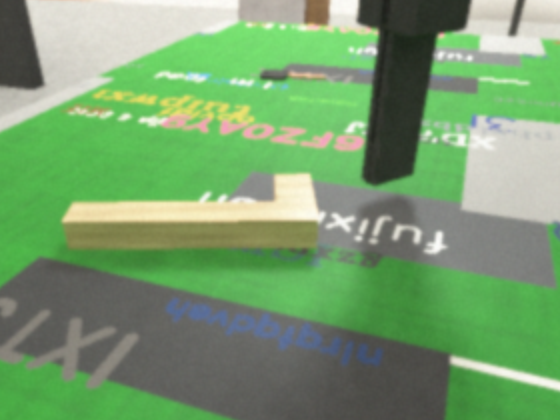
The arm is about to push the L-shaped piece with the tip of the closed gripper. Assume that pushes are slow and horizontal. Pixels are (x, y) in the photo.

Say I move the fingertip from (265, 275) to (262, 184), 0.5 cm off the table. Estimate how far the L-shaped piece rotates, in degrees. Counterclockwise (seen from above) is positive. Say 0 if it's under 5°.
48
